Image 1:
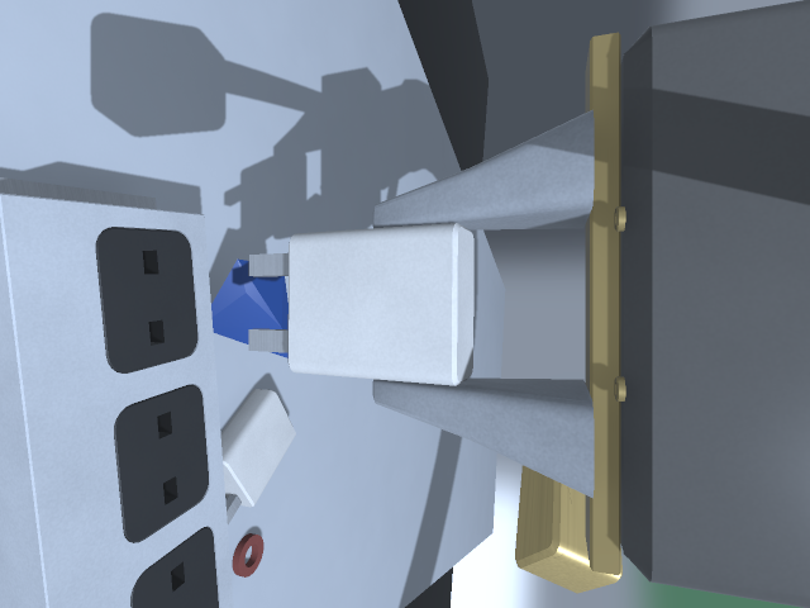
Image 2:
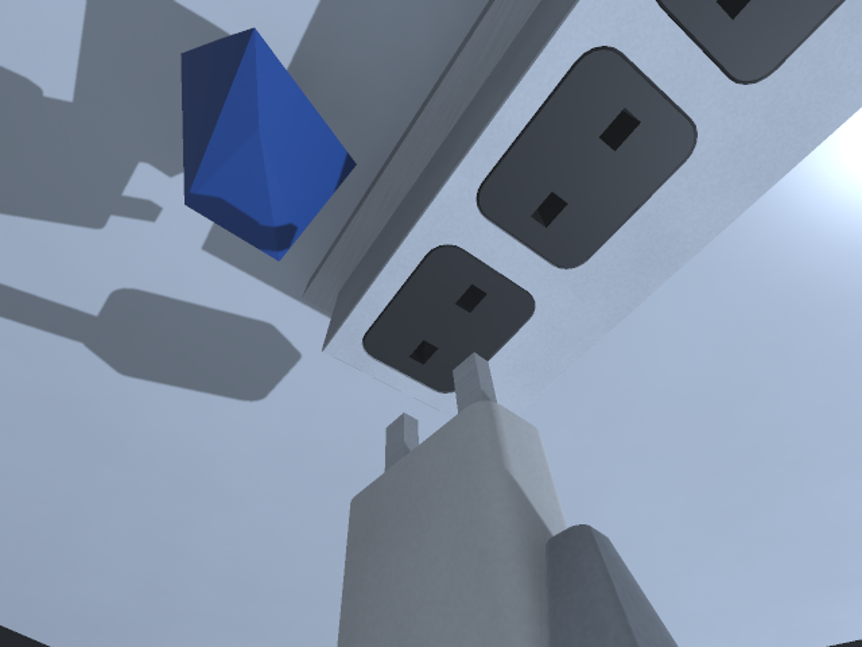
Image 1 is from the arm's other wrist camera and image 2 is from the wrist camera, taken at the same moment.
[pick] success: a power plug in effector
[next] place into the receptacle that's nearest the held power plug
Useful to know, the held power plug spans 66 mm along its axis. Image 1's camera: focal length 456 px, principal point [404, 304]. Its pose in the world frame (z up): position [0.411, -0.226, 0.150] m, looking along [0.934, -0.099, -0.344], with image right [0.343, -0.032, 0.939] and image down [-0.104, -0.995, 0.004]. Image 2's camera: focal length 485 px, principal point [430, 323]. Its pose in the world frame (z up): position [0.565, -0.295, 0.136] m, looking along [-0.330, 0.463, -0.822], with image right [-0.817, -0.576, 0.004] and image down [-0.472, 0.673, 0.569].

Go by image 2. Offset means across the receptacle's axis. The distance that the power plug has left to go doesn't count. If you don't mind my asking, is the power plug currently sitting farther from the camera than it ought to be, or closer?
closer
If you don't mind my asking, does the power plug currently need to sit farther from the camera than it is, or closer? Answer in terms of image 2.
farther
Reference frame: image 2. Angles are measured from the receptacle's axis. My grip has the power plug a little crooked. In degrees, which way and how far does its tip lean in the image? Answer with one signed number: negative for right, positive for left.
3°
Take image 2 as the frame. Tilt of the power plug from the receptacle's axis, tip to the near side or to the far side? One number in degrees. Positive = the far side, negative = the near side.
-2
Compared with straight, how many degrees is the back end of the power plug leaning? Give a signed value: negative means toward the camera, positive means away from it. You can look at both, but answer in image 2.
+2°
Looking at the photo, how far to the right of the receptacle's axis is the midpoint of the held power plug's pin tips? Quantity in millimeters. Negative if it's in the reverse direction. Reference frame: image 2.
-3
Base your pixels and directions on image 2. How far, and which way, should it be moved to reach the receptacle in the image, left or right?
3 mm right
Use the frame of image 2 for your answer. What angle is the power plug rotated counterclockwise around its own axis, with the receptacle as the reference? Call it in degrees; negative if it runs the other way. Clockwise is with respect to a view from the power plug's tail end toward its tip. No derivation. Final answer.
-6
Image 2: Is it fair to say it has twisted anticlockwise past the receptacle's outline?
No
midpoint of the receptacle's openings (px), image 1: [153, 297]
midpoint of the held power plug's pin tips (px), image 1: [252, 302]
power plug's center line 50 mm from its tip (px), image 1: [405, 303]
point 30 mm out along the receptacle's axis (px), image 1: [231, 297]
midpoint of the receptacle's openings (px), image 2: [446, 326]
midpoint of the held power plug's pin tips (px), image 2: [434, 394]
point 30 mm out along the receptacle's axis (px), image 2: [450, 403]
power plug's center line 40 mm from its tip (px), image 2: [449, 588]
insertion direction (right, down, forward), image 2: [0.00, -0.57, 0.82]
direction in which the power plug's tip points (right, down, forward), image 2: [-0.05, -0.60, 0.80]
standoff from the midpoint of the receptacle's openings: 32 mm
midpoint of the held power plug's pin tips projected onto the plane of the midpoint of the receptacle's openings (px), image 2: [433, 311]
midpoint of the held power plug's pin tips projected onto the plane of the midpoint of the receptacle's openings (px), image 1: [169, 302]
